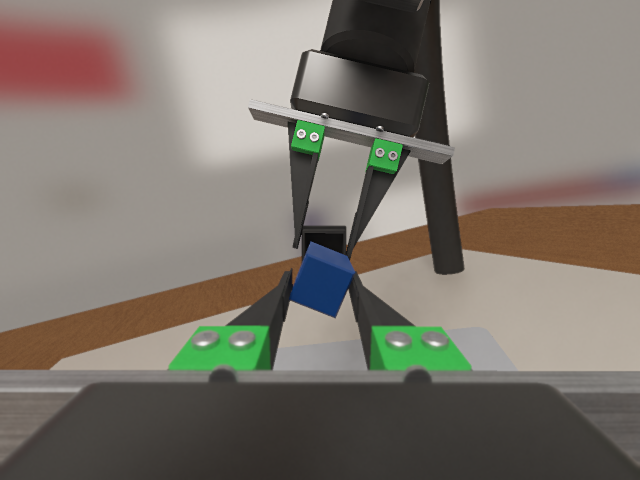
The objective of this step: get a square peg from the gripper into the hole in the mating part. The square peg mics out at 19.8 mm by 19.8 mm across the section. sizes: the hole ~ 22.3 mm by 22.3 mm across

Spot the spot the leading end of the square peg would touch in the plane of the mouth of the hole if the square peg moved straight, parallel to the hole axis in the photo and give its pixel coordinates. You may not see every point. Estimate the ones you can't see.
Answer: [321, 258]

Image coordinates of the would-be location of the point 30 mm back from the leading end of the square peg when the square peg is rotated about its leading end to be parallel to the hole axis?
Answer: [321, 280]

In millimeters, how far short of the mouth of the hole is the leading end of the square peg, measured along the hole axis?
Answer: Hard to tell from nearly end-on: probably 7 to 26 mm. A side view would help.

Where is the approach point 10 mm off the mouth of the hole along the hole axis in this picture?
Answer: [324, 255]

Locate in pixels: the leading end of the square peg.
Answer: [321, 266]

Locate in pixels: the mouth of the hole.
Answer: [324, 252]

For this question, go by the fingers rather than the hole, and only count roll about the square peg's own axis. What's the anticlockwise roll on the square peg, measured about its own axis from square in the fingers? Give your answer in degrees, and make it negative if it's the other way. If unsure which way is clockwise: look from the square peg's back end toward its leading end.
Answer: -22

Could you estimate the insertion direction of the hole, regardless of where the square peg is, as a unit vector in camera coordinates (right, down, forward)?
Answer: [0.00, -0.13, 0.99]

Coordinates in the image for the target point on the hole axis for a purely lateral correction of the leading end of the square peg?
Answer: [324, 259]

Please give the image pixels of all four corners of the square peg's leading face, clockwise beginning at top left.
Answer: [311, 243], [345, 256], [331, 289], [298, 276]

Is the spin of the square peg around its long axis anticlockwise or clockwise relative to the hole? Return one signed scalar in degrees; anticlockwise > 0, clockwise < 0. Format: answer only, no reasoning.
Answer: -22

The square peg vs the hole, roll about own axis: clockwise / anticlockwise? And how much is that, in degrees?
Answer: clockwise, 22°

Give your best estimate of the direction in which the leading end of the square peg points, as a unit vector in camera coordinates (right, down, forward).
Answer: [0.00, -0.13, 0.99]

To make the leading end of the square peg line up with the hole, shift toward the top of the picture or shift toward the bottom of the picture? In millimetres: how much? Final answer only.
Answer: up, 3.6 mm

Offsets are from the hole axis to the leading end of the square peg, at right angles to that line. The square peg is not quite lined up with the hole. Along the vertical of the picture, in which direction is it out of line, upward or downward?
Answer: Downward

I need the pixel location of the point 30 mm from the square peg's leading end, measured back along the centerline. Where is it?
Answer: [321, 280]
